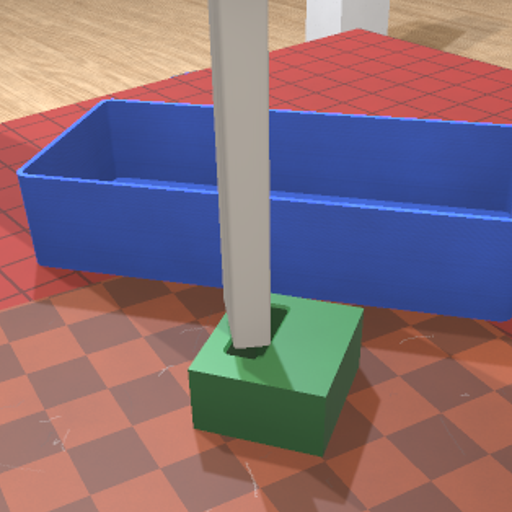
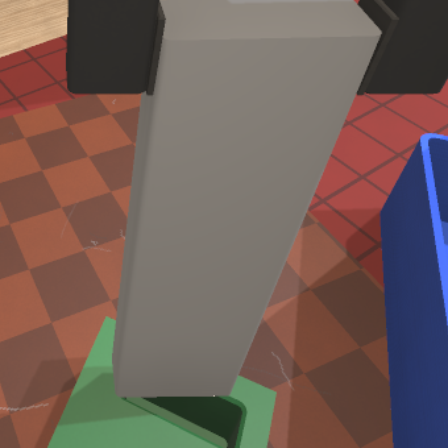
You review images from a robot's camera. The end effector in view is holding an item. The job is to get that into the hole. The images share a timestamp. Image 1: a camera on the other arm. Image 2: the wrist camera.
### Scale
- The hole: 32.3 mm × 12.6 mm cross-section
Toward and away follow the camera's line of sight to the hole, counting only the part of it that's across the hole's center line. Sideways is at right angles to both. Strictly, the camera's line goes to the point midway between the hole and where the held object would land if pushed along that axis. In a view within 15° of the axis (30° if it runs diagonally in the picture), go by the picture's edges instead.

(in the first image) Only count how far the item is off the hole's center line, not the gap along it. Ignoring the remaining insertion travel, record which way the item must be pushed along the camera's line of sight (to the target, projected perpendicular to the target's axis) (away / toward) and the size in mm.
Away, 3.8 mm
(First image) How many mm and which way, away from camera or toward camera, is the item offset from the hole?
3.8 mm toward the camera.
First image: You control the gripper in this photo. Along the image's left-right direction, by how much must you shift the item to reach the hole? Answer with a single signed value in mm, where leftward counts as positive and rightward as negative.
-3.9 mm
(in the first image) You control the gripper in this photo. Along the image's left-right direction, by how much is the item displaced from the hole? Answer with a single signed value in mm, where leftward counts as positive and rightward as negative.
+3.9 mm
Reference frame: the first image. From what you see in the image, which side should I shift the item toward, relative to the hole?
The right
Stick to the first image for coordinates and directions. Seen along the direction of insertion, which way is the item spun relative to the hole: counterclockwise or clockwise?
It's spun counterclockwise.
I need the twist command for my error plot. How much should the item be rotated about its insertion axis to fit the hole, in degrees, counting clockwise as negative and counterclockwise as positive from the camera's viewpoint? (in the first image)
-27°
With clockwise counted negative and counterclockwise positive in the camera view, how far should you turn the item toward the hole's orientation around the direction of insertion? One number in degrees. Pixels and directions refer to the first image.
-27°
